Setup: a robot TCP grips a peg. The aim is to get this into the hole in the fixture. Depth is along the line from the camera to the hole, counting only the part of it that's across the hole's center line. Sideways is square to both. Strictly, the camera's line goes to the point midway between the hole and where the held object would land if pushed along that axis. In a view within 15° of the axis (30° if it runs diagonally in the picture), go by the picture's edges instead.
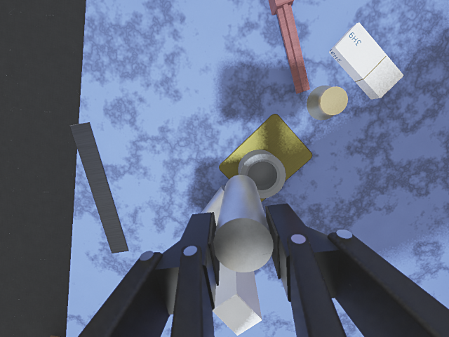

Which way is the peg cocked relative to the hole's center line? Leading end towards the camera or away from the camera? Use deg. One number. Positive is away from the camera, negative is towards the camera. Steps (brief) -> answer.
If it were straight, the peg would be seen about 19° from end-on
It's seen about 17° from end-on
Its rear end leans 19 - 17 = 2° towards the camera, so its leading end points away from the camera
Answer: 2

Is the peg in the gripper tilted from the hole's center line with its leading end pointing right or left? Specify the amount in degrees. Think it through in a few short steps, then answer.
Leading end at (240, 190)
50 mm back along its center line: (241, 219)
If it were straight, that would be at (246, 222)
The difference has a component of 3.1 px left
At about 1.93 px/mm, that's 3.1 / 1.93 = 1.6 mm
Its rear end leans asin(1.6 / 50) = 2° that way, so its leading end points right
Answer: right, 2°

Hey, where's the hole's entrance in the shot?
(262, 176)

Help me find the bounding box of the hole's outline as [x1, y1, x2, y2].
[247, 162, 277, 190]

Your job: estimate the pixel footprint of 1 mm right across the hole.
1.2

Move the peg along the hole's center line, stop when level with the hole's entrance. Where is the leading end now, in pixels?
(239, 184)

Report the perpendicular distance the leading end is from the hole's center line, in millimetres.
19.7 mm
